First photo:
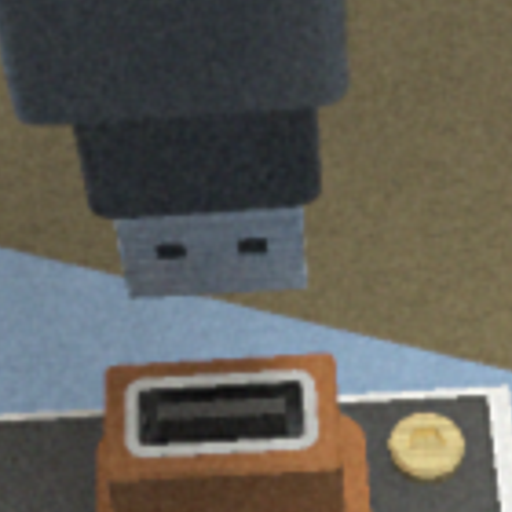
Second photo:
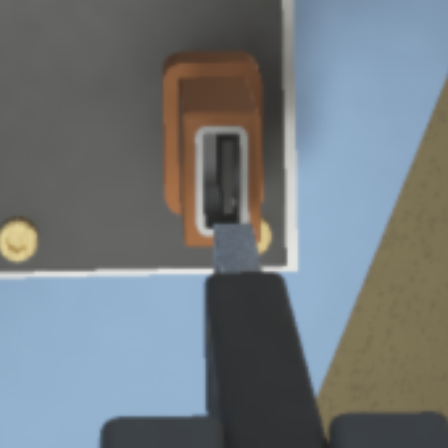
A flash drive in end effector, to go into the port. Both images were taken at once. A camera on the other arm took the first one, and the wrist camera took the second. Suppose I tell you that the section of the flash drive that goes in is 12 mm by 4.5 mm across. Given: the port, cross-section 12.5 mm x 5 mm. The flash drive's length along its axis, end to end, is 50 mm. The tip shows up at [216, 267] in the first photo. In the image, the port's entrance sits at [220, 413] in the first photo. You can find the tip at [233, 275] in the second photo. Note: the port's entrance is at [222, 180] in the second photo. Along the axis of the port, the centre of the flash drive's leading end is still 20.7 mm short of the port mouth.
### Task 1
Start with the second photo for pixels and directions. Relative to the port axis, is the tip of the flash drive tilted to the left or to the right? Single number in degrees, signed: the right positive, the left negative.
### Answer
0

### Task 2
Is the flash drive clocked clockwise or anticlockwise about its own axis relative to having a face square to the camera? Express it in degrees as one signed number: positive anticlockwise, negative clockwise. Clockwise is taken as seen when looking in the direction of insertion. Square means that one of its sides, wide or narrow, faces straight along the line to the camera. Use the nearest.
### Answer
-9

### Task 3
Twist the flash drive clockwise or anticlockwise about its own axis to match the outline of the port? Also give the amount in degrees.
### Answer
0°

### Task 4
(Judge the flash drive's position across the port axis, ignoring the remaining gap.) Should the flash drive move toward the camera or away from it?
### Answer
toward

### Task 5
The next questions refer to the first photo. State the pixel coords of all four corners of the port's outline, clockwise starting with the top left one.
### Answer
[137, 389], [302, 380], [306, 438], [138, 447]

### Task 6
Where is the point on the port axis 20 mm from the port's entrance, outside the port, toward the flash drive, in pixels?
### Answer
[200, 265]

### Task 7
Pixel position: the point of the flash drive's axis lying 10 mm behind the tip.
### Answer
[205, 182]

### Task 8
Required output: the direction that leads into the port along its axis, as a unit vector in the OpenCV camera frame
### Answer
[0.15, 0.56, 0.82]

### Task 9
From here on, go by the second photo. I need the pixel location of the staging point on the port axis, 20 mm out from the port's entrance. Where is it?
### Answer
[238, 262]

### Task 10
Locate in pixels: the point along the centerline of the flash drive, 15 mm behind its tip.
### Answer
[248, 359]

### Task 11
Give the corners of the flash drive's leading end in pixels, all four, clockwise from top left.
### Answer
[212, 222], [252, 222], [254, 329], [214, 329]

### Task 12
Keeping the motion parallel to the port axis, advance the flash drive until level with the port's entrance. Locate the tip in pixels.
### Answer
[216, 189]

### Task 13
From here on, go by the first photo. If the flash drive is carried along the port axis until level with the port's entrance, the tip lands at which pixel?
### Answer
[235, 420]
